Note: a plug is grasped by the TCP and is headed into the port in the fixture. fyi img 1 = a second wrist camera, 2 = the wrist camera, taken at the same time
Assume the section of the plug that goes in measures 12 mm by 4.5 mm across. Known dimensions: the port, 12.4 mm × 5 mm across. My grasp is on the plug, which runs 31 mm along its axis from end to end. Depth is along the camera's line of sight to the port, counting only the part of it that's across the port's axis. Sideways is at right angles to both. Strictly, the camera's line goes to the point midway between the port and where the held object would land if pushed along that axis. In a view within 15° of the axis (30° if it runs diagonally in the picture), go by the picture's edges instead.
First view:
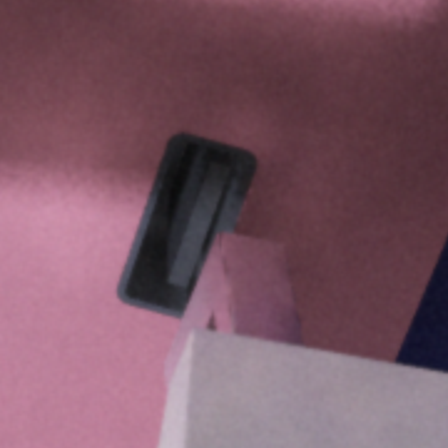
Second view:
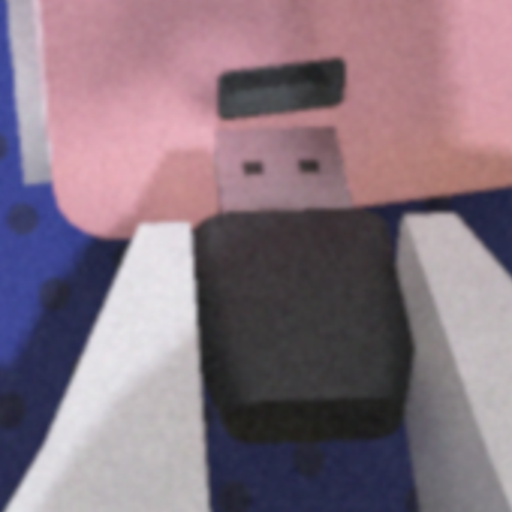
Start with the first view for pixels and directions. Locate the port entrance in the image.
(185, 228)
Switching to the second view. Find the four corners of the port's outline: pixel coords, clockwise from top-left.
(222, 75), (341, 61), (339, 102), (222, 116)
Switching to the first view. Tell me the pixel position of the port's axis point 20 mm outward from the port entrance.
(188, 411)
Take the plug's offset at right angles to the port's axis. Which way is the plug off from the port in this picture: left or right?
right
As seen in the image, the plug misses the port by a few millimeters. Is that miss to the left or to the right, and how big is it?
To the right, 2.2 mm
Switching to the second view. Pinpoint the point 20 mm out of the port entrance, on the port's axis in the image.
(341, 214)
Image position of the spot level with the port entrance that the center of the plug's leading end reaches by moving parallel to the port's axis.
(262, 116)
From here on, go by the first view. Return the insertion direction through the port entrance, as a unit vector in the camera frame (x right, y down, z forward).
[0.06, -0.38, 0.92]
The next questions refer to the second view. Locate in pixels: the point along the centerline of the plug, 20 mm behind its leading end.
(297, 306)
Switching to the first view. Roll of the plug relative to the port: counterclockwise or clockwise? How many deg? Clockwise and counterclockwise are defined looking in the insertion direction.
1° counterclockwise
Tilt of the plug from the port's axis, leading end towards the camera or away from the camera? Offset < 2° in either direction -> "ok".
Towards
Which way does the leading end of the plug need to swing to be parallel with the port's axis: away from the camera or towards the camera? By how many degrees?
11° away
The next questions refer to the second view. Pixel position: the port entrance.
(281, 89)
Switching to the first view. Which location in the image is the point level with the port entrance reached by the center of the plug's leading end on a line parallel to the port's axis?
(221, 265)
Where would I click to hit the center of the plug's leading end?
(223, 304)
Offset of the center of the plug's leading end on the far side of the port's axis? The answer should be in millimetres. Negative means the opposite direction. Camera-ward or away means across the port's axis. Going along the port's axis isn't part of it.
2.9
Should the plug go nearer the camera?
Yes
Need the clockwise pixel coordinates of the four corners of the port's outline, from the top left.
(177, 138), (251, 158), (193, 315), (122, 295)
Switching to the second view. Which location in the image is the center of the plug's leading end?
(274, 143)
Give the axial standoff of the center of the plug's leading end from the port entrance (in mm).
4.7
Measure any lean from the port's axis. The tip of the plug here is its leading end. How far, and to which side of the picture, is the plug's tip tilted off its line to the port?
11° to the right
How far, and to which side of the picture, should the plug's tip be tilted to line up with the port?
11° to the left
